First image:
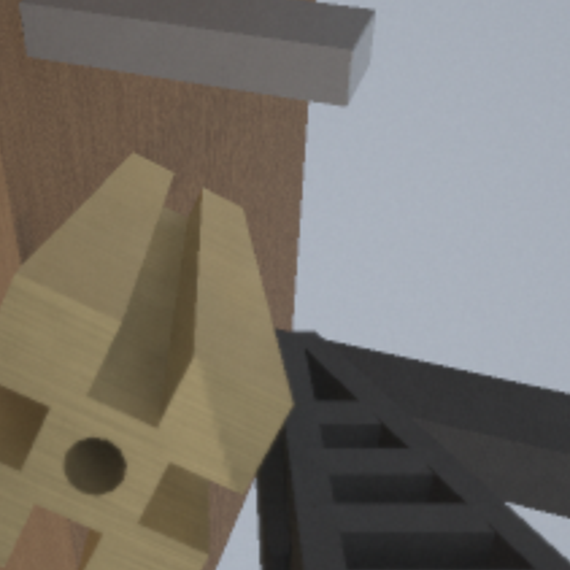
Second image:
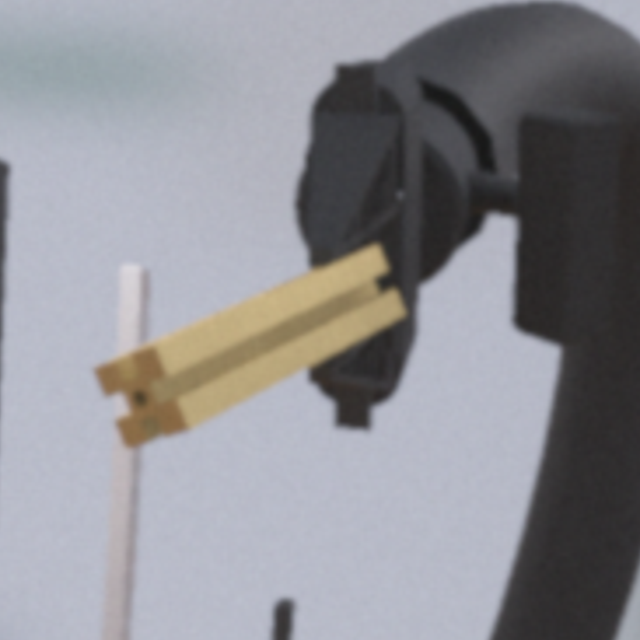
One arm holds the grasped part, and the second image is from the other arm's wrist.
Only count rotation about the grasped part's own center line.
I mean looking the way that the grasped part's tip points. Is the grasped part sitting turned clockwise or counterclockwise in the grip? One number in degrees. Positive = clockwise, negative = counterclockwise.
26

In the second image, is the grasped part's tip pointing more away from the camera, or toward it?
Toward

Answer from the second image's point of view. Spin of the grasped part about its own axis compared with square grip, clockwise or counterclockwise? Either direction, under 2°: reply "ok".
Counterclockwise

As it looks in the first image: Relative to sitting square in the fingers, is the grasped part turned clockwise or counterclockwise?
Clockwise

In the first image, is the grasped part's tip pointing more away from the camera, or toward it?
Away
